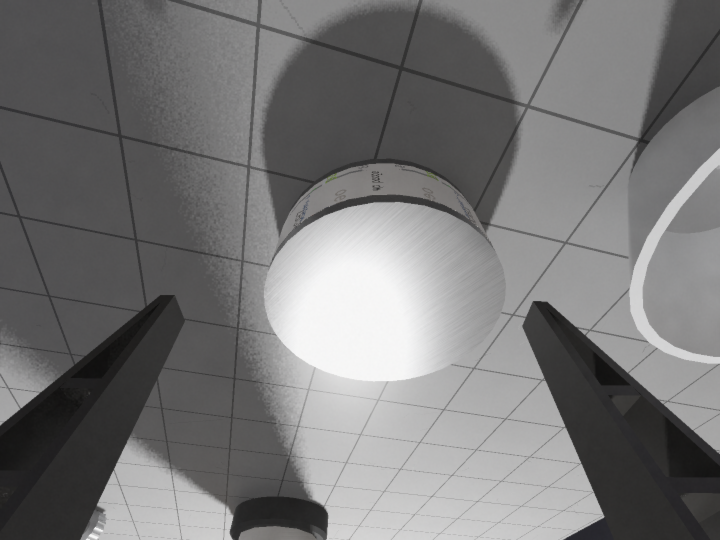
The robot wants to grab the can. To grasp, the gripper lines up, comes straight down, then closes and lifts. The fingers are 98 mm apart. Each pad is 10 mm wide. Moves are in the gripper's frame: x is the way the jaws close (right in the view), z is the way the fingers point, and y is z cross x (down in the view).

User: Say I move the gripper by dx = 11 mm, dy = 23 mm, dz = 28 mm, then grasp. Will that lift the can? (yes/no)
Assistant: yes

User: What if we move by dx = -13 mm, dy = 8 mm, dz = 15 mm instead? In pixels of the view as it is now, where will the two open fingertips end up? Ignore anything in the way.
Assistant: [166, 292] and [464, 297]
